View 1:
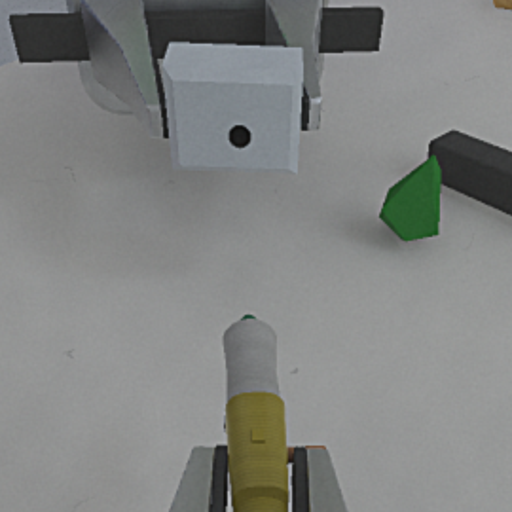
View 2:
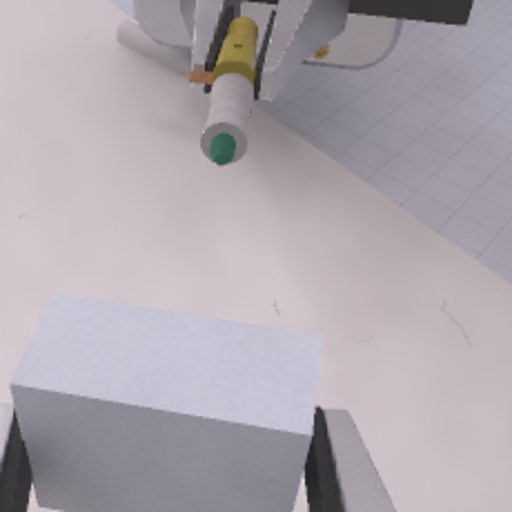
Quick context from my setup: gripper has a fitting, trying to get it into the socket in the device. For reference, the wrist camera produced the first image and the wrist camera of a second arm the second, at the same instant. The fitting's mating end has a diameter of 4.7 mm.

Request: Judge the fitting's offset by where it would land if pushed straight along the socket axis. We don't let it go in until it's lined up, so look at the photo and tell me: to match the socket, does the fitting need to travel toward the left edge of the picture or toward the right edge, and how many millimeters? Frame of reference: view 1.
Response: Toward the left edge, 4.1 mm
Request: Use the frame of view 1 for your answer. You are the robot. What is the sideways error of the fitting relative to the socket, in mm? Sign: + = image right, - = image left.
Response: +4.1 mm
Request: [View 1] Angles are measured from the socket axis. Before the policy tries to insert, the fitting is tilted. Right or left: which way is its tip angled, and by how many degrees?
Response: Left, 3.9 degrees
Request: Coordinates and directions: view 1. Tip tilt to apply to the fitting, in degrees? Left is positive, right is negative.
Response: -3.9°
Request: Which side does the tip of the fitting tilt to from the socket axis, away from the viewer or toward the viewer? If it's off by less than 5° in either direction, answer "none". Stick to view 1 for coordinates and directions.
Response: none
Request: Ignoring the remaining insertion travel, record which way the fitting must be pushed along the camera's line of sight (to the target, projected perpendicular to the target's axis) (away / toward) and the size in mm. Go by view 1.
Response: Toward, 4.7 mm
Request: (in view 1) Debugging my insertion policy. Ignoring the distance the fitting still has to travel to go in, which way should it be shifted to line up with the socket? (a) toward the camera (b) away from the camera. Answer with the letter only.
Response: a
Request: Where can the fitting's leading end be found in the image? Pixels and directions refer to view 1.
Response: (248, 319)
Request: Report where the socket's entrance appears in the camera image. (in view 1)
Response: (239, 136)
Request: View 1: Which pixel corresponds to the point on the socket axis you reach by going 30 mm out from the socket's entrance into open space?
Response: (233, 205)
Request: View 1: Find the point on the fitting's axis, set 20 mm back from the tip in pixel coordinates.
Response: (253, 403)
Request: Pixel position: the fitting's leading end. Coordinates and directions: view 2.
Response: (220, 160)
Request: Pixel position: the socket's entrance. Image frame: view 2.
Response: (175, 378)
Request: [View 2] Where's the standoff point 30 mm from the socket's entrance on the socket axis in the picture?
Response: (215, 235)
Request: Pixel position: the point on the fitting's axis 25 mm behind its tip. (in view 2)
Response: (232, 92)
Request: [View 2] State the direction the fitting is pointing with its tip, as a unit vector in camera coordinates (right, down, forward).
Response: [-0.12, 0.75, -0.66]
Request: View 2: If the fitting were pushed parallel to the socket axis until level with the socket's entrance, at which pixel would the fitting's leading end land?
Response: (147, 398)
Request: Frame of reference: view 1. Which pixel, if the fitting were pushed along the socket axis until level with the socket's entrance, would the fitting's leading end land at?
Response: (256, 158)
